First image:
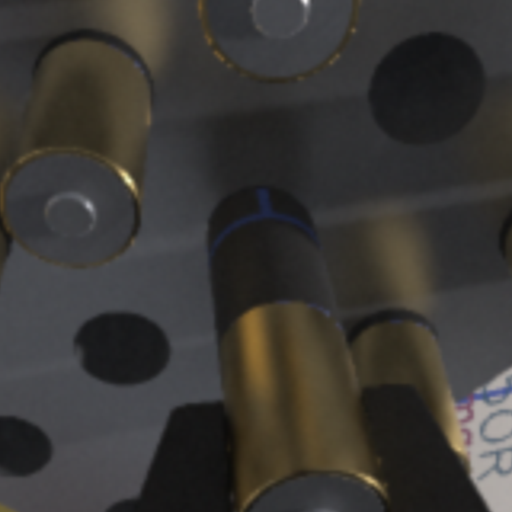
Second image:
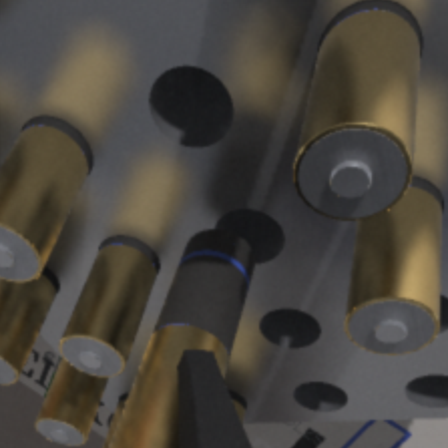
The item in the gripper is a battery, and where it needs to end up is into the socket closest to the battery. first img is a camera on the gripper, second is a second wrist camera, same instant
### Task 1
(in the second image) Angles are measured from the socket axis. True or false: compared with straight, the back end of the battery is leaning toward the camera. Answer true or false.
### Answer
true

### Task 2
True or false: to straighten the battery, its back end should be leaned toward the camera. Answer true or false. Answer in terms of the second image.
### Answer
false

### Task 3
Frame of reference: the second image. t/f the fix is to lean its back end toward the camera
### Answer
false

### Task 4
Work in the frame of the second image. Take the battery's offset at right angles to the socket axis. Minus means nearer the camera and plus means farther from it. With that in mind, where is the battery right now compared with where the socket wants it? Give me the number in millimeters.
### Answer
-1.0 mm

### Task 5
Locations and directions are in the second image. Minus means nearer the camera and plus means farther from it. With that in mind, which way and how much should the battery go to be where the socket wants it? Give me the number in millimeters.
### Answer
+1.0 mm

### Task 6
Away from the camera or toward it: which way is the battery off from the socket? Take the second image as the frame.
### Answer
toward

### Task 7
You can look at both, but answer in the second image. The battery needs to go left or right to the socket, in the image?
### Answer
Right

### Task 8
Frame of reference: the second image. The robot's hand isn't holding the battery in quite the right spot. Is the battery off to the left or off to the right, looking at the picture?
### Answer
It's off to the left.

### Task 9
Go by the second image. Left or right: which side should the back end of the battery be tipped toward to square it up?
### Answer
Right
